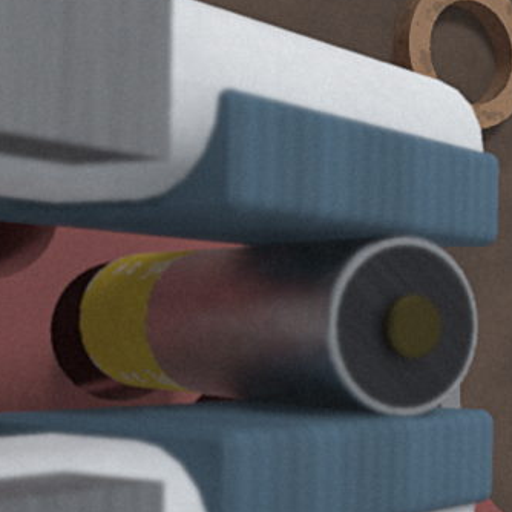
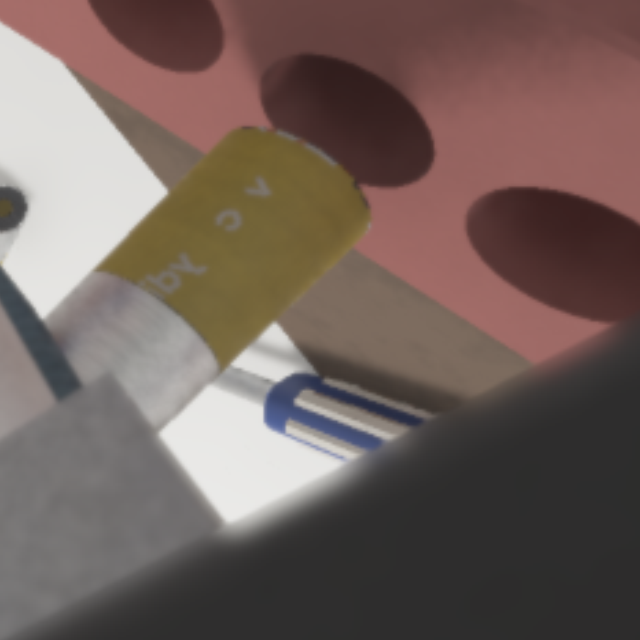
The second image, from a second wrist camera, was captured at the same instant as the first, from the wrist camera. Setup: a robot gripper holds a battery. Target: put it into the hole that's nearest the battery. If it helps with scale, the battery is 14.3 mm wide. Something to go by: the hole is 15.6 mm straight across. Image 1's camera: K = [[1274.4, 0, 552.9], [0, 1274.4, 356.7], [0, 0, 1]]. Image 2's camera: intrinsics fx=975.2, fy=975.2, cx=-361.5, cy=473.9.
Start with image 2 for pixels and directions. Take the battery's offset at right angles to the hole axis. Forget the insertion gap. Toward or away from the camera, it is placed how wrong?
Too far away from the camera
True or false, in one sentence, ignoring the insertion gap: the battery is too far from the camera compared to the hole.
True, it is too far from the camera.
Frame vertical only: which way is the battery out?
Toward the bottom
